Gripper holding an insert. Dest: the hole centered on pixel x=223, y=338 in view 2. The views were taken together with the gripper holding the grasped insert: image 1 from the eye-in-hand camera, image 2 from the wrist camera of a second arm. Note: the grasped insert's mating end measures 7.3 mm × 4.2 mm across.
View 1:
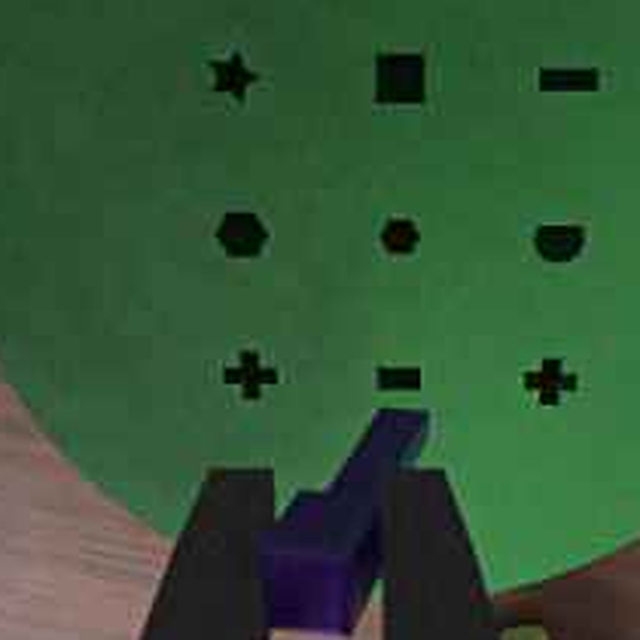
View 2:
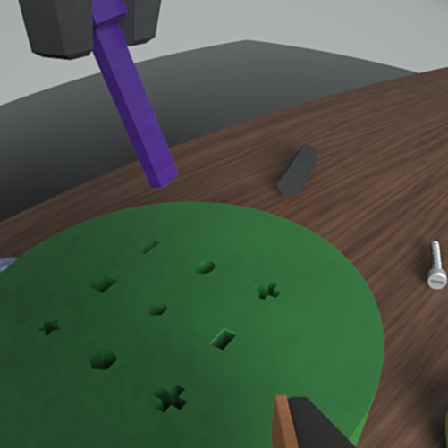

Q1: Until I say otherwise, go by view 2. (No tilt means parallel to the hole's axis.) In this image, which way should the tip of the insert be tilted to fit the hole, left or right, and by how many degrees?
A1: Left, 14 degrees
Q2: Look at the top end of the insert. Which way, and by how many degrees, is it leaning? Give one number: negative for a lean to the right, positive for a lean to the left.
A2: +14°
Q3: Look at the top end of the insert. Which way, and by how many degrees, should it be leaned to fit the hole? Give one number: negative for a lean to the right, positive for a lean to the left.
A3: -14°
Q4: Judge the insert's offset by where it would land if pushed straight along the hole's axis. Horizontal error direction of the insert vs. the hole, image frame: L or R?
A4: L
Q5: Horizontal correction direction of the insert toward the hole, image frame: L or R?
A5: R
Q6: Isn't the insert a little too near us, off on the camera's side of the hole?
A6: No
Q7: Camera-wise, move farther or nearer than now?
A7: Nearer
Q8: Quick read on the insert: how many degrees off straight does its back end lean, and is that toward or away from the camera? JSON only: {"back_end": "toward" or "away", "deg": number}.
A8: {"back_end": "away", "deg": 2}
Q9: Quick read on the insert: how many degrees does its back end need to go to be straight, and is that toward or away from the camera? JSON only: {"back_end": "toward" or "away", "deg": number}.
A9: {"back_end": "toward", "deg": 2}
